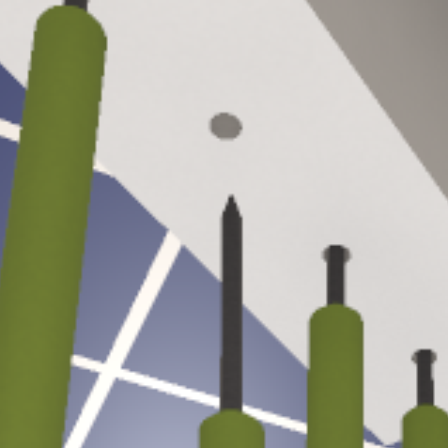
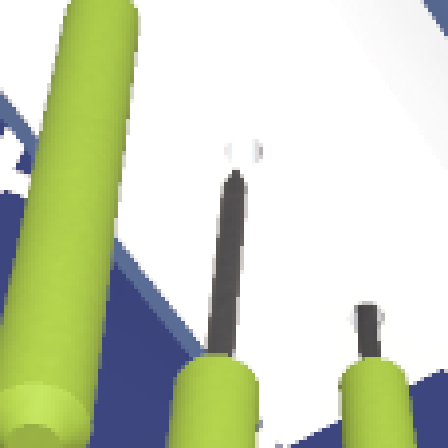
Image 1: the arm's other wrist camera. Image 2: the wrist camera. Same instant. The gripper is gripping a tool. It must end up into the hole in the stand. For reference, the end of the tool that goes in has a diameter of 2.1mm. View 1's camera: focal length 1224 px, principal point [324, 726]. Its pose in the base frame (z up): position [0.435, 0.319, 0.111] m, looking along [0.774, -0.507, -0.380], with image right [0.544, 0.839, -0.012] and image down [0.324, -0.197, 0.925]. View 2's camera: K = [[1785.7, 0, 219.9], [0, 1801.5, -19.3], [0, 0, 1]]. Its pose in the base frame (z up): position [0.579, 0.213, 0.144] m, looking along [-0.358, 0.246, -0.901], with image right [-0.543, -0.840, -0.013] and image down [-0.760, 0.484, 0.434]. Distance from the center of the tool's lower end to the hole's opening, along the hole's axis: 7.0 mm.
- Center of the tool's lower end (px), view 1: [231, 195]
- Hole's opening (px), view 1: [225, 126]
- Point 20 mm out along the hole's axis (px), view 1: [216, 276]
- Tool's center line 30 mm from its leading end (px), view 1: [231, 434]
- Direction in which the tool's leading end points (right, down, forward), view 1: [-0.03, -0.92, 0.38]
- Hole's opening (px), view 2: [244, 151]
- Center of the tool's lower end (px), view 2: [236, 169]
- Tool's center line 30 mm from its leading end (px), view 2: [216, 392]
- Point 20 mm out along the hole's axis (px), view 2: [244, 280]
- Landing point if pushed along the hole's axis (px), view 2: [236, 128]
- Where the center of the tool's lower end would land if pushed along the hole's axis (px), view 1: [234, 145]
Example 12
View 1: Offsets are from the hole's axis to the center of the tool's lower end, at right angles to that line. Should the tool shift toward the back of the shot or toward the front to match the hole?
Toward the front
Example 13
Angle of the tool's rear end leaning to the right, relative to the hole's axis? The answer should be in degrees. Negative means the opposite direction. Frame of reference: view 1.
2
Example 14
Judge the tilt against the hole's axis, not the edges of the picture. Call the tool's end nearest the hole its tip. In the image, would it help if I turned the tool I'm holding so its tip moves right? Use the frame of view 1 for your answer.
Yes
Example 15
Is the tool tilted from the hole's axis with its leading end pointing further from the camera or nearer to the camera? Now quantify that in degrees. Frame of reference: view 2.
0 deg
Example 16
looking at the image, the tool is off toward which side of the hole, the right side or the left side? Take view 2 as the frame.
the left side
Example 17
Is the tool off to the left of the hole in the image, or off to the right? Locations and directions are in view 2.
It's off to the left.
